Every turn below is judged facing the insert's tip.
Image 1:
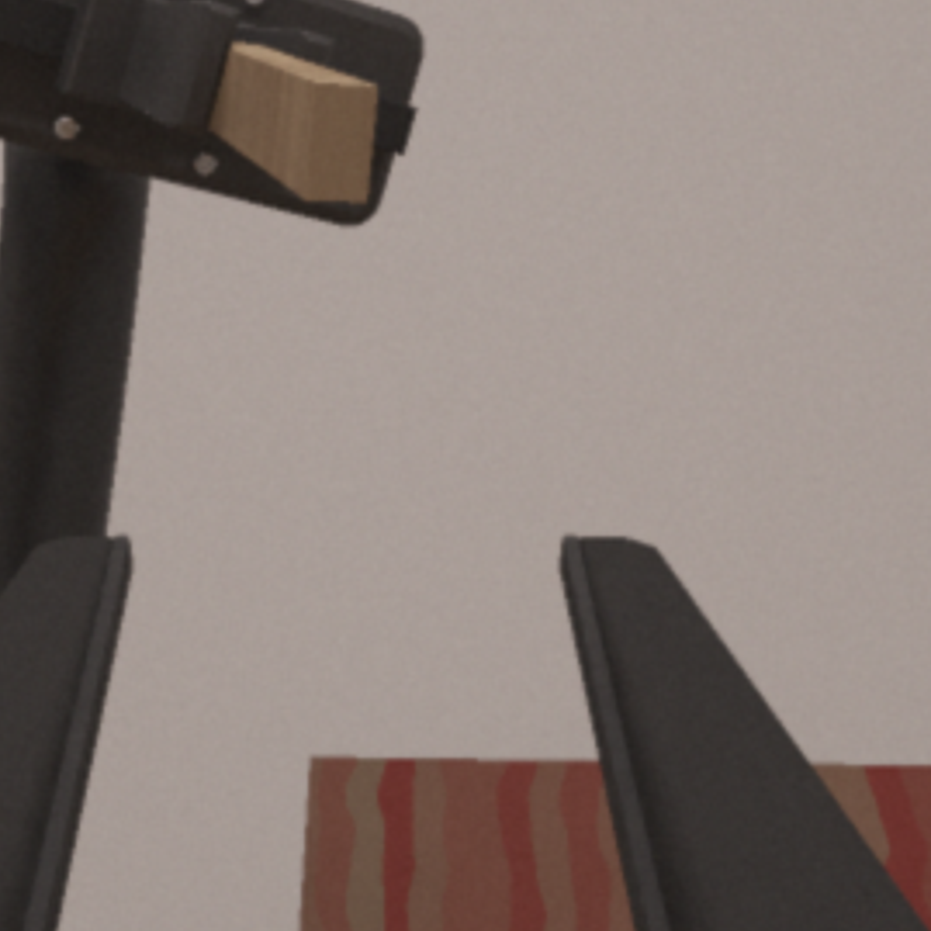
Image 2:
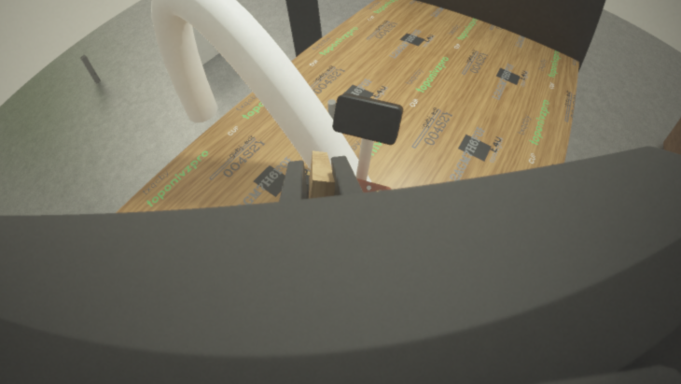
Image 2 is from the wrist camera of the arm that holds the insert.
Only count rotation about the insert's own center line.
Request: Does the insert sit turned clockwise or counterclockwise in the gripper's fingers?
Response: Counterclockwise

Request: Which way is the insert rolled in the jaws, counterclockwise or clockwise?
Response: Counterclockwise
